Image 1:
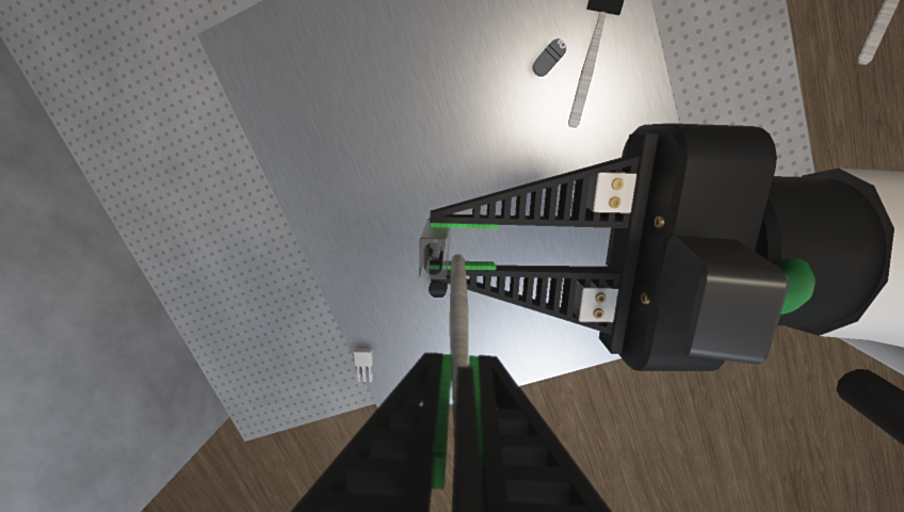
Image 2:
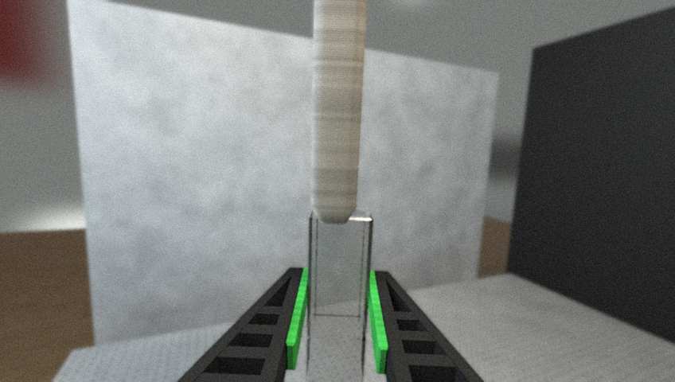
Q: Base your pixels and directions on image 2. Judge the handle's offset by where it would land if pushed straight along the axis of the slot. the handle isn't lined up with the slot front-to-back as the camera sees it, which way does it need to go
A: back, away from the camera
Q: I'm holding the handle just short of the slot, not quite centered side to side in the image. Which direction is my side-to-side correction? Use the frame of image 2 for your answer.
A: Rightward.
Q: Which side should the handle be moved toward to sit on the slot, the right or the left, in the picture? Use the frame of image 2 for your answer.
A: right
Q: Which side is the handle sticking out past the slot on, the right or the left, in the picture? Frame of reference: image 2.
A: left
